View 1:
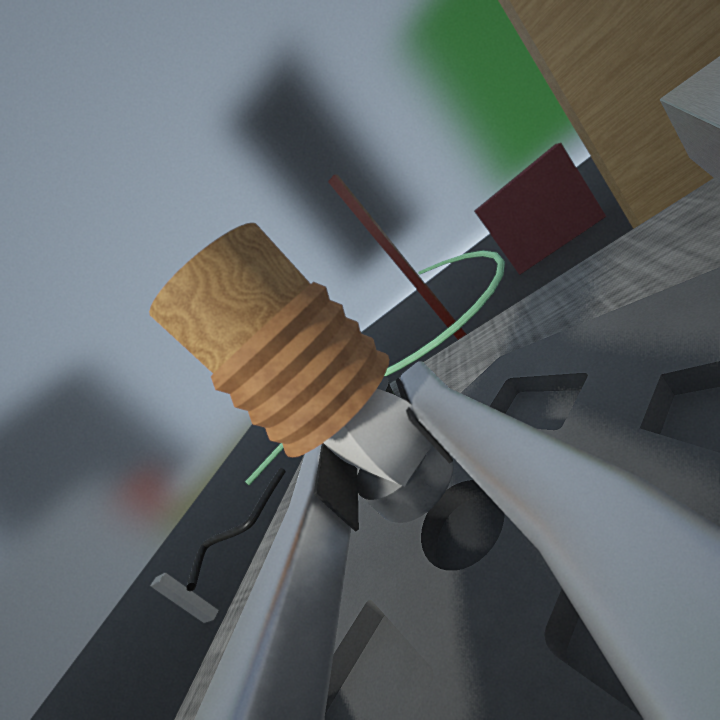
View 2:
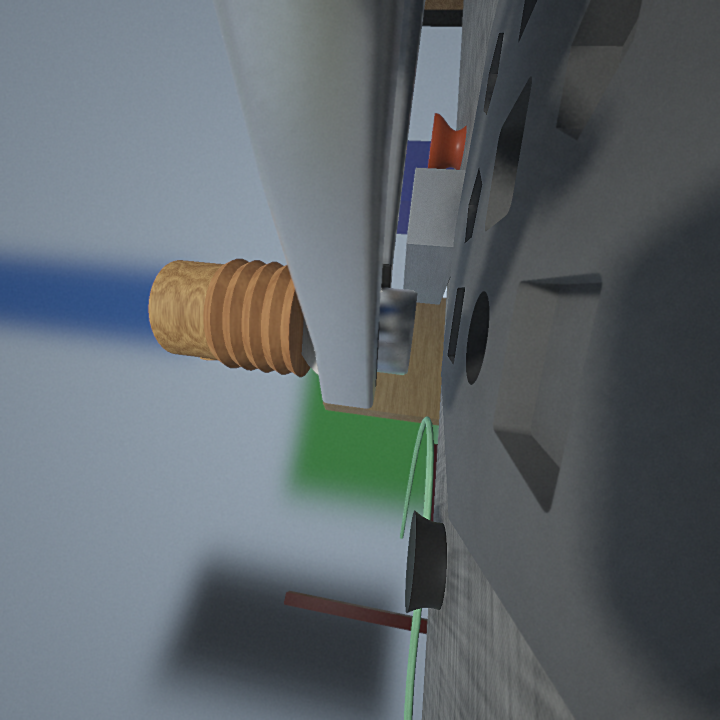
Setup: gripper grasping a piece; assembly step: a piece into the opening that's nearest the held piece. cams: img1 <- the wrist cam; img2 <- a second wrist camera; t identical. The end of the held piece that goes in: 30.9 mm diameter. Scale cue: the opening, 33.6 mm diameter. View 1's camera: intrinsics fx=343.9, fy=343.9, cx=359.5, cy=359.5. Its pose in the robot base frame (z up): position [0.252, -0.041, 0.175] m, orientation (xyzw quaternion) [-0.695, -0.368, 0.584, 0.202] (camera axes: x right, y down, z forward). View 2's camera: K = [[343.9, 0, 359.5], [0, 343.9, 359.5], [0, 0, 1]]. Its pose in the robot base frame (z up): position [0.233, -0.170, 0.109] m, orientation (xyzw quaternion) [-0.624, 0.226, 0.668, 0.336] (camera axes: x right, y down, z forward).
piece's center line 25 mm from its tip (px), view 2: (344, 326)
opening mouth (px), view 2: (476, 338)
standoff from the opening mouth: 22.9 mm
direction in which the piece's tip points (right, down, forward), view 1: [0.66, 0.71, 0.24]
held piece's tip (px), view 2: (412, 333)
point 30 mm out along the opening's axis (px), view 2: (393, 329)
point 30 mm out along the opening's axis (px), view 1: (405, 466)
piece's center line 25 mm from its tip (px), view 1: (366, 431)
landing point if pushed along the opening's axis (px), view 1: (457, 523)

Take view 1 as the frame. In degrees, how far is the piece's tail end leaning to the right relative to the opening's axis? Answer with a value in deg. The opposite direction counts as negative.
+0.1
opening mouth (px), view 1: (459, 521)
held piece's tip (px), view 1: (415, 481)
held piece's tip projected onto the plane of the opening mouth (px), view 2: (476, 340)
